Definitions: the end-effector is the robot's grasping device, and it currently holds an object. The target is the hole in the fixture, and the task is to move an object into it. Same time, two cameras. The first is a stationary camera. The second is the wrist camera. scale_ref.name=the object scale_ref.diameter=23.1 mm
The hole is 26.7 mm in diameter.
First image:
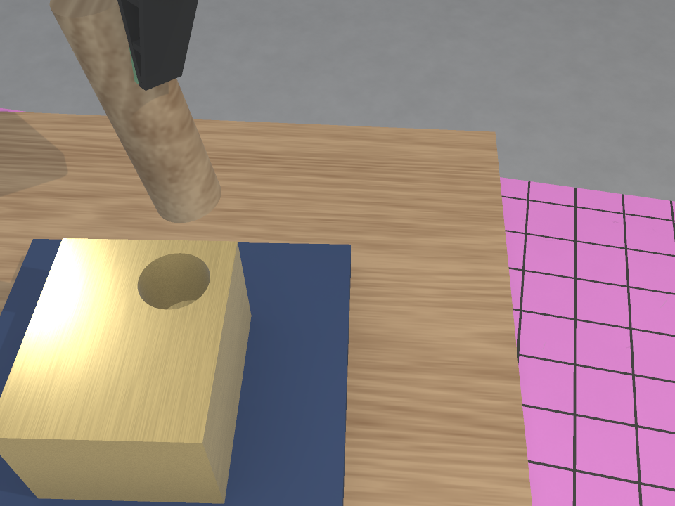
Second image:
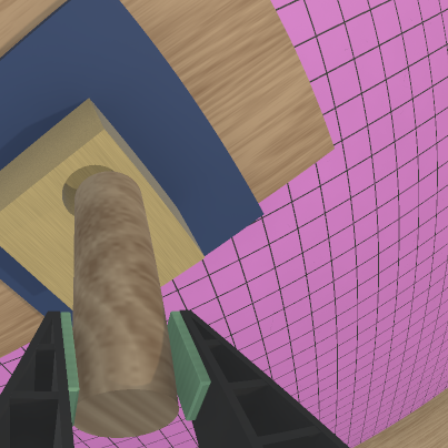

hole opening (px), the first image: [173, 280]
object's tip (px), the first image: [188, 197]
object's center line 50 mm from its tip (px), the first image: [134, 80]
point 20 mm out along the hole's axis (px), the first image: [162, 244]
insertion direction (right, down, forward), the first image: [0.01, 0.65, 0.76]
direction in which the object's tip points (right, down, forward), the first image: [0.15, 0.62, 0.77]
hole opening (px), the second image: [93, 194]
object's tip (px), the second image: [108, 200]
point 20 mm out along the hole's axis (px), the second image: [100, 218]
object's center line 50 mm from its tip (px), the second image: [118, 314]
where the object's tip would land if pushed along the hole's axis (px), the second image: [95, 162]
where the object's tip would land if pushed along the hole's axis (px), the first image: [203, 258]
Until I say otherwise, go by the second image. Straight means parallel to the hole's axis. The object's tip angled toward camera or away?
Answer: toward
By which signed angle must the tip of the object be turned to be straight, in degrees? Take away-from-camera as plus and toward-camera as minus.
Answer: +5°
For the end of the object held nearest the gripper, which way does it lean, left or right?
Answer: left
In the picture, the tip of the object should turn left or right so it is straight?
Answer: left
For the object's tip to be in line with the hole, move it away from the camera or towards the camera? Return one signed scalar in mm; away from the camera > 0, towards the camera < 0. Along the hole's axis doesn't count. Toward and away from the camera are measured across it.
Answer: 13.5
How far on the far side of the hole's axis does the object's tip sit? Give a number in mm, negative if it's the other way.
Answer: -13.5
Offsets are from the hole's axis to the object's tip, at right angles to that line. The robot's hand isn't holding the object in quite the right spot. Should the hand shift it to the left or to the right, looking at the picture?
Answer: It should shift it to the left.
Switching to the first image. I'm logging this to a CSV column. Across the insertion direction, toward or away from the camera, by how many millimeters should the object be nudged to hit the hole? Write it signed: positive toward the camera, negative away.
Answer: 6.5
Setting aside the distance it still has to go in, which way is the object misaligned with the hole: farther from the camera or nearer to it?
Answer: Farther
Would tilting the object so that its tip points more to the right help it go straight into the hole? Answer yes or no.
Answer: no
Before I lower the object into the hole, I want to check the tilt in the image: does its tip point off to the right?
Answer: Yes
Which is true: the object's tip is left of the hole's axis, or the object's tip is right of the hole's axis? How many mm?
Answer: right, 12.7 mm
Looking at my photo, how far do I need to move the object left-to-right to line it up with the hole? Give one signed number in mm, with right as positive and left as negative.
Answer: -12.7 mm
